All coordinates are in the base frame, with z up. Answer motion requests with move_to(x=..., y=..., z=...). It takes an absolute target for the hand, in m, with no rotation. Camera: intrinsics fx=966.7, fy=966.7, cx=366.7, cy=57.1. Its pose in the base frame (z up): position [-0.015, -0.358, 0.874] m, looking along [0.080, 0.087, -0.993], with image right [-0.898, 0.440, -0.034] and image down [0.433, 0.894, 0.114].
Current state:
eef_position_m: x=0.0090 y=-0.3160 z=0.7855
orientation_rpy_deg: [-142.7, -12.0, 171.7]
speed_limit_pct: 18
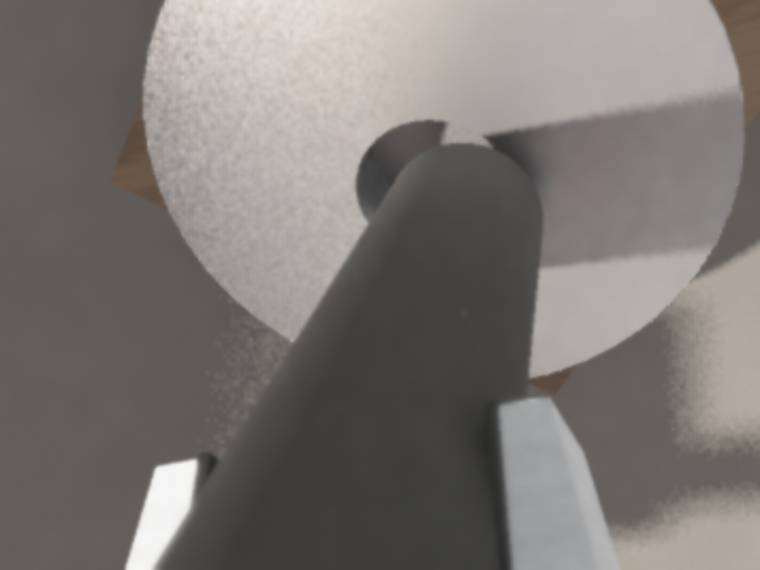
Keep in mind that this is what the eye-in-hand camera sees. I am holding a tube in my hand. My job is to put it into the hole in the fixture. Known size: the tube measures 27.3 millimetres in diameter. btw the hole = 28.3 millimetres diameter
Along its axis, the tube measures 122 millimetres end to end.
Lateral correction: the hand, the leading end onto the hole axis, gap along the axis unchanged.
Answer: move_to(x=0.0131, y=-0.3208, z=0.7854)
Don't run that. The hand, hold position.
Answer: move_to(x=0.0090, y=-0.3160, z=0.7855)
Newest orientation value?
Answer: [-142.7, -12.0, 171.7]
